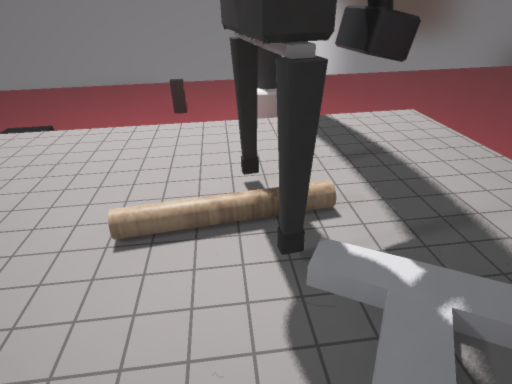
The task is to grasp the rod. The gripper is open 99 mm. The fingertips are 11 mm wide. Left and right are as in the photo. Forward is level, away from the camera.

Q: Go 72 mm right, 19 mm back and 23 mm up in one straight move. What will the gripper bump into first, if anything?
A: The T-shaped part
